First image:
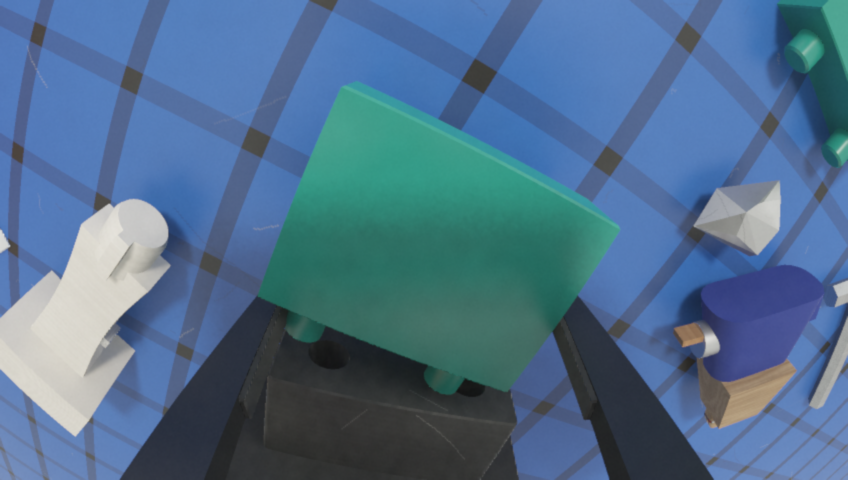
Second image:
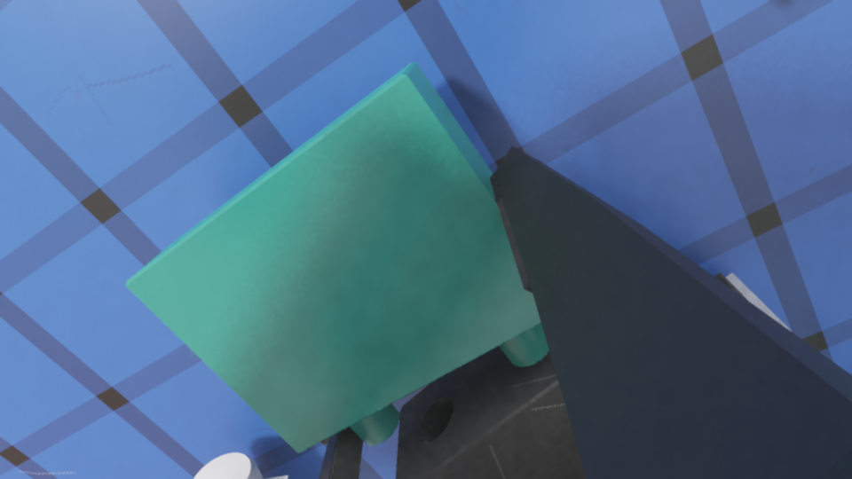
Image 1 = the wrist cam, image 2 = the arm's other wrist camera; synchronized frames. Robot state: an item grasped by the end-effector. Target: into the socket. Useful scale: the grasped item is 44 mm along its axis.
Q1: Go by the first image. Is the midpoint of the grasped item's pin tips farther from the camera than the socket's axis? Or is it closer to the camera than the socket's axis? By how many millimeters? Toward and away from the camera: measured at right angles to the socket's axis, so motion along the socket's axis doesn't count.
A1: Closer, 4 mm

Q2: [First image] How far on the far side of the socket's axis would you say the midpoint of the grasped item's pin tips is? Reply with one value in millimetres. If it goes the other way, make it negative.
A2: -4

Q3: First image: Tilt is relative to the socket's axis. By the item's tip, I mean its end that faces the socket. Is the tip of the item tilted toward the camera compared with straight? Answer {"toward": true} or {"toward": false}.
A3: {"toward": true}

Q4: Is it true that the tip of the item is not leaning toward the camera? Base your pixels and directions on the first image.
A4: No

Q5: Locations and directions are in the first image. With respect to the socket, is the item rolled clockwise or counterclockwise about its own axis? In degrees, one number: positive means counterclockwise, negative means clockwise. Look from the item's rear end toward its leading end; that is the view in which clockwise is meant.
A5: 0

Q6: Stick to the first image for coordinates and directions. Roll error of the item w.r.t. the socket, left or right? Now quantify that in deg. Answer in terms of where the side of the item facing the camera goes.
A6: 0 degrees

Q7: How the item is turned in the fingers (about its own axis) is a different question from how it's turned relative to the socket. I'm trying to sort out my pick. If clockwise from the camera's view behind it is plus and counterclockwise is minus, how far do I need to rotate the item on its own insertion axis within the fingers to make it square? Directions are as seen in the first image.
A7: 2°

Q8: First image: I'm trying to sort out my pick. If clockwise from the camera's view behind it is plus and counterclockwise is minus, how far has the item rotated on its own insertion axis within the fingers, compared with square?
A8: -2°

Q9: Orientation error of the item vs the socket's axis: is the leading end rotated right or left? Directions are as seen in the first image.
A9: Left

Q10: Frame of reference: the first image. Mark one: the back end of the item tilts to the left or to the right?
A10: right
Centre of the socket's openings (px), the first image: (399, 369)
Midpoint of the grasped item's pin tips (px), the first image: (372, 358)
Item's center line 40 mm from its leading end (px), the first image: (476, 170)
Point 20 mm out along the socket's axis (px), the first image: (426, 289)
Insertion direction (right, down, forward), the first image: [-0.27, 0.86, 0.43]
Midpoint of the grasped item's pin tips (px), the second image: (455, 391)
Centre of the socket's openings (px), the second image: (497, 371)
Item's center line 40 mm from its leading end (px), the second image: (288, 193)
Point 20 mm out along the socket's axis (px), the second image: (405, 299)
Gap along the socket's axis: 4 mm
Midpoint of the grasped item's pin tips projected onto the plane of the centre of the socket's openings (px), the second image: (471, 404)
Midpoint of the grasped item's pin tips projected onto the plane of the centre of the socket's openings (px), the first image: (368, 372)

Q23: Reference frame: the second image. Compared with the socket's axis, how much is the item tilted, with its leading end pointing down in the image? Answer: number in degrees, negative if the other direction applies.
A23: 11

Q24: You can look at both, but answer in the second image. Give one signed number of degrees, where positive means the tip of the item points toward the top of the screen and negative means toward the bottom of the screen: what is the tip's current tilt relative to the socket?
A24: -11
